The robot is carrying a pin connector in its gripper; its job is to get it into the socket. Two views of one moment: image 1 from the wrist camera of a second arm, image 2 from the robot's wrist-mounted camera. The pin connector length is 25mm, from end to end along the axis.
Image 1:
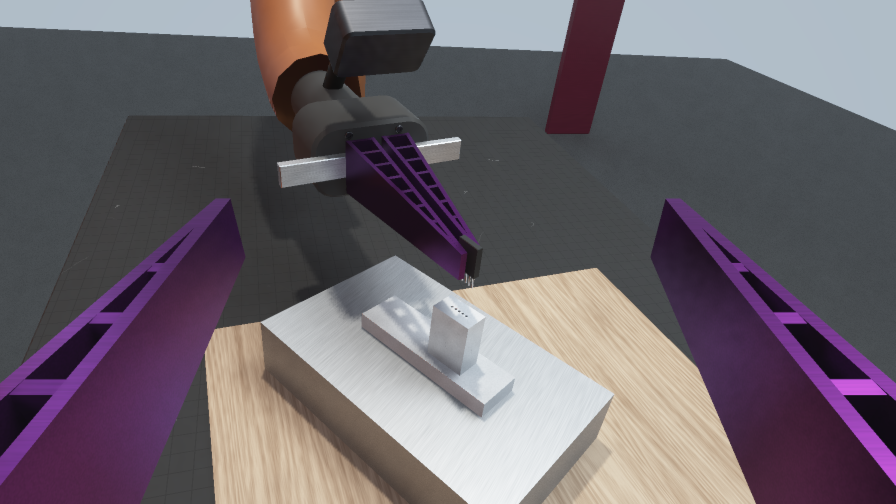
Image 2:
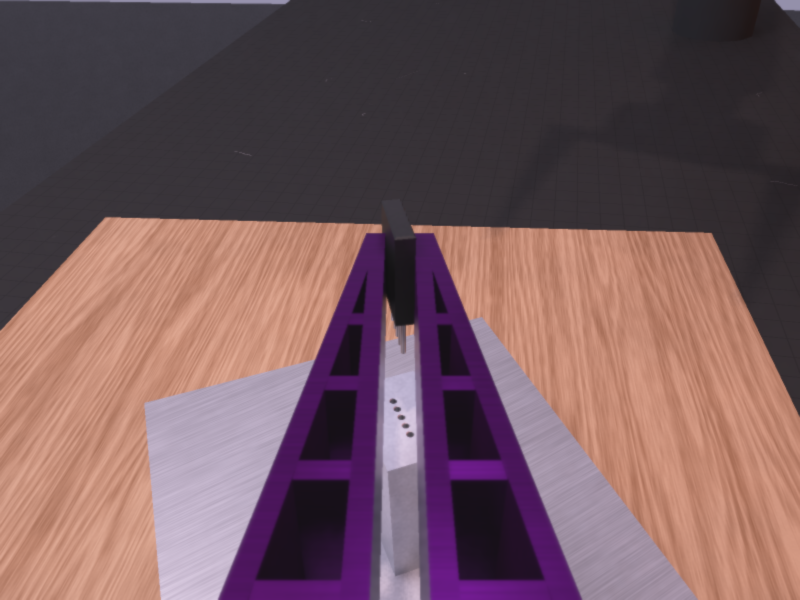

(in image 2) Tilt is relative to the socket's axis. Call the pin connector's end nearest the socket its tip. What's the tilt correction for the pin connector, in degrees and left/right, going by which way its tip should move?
2° right

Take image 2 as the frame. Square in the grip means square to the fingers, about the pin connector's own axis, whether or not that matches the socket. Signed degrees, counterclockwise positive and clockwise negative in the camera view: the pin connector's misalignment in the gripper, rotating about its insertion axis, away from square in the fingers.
10°

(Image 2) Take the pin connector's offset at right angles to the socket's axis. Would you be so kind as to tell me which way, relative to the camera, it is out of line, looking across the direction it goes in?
Away from the camera

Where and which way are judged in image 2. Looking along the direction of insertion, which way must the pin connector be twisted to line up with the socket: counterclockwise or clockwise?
counterclockwise
